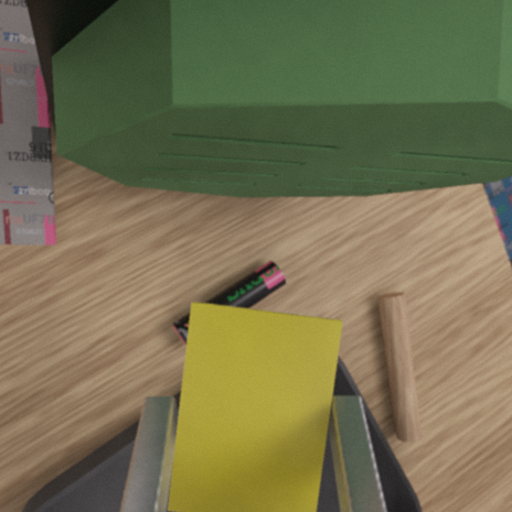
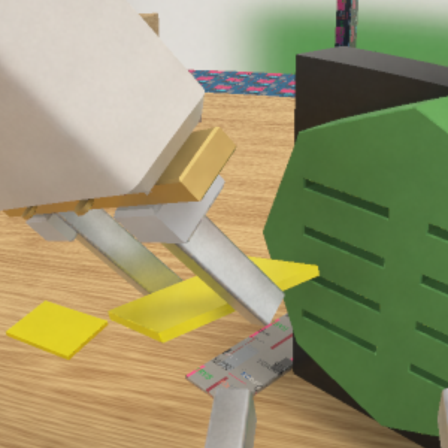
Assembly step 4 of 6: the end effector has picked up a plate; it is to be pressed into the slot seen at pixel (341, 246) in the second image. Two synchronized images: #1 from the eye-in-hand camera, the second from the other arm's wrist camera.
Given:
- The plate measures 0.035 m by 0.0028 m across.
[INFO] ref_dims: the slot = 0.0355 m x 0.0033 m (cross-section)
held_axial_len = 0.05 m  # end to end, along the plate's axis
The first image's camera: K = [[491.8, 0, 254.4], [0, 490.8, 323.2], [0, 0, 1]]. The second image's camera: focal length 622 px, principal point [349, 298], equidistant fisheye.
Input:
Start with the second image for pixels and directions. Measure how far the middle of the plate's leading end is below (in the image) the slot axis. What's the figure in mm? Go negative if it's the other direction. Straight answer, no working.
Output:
-4.1

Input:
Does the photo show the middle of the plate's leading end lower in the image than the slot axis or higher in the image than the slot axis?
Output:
Higher

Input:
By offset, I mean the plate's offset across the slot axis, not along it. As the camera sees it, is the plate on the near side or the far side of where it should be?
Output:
the near side

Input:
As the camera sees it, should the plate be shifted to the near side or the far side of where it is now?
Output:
the far side

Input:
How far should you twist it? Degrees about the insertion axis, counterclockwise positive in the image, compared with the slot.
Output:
-19

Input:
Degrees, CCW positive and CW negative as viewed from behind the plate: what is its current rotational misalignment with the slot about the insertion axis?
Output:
19°

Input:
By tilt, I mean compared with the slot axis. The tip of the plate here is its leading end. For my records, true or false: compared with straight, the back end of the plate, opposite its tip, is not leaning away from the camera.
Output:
False

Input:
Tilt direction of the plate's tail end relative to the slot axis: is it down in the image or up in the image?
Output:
Up

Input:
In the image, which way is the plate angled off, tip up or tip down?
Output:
Tip down
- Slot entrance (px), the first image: [234, 159]
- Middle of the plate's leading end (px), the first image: [267, 311]
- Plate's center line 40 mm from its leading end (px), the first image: [246, 476]
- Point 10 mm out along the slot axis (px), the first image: [234, 202]
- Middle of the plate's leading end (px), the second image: [281, 264]
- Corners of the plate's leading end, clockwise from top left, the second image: [248, 256], [318, 265], [319, 274], [250, 264]
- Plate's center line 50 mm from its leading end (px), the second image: [132, 325]
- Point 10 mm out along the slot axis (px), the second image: [323, 256]
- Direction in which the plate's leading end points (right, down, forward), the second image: [0.72, -0.34, 0.61]
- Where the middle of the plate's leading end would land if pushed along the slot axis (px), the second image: [354, 225]
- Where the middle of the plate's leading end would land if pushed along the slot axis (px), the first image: [267, 153]

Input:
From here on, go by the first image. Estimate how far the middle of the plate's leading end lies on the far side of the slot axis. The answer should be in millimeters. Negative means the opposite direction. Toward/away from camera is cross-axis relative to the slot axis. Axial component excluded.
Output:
-7.5

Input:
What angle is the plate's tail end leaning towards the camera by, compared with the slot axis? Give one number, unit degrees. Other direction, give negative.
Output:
+3

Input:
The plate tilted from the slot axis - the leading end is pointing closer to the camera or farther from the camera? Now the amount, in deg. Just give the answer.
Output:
Farther, 3 deg
